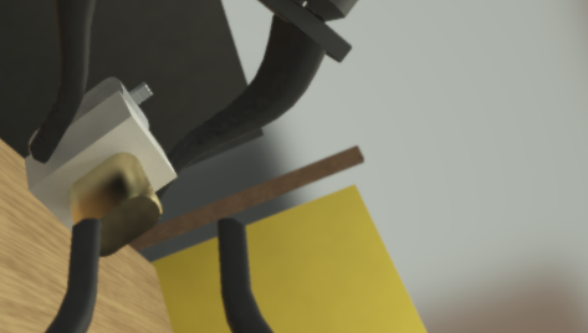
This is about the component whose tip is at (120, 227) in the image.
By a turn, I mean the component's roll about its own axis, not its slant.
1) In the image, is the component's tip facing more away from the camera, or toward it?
toward

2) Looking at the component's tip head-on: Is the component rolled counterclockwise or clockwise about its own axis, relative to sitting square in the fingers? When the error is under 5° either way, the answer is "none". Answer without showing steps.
clockwise

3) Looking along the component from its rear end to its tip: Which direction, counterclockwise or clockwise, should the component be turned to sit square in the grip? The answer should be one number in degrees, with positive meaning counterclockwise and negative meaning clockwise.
-22.8
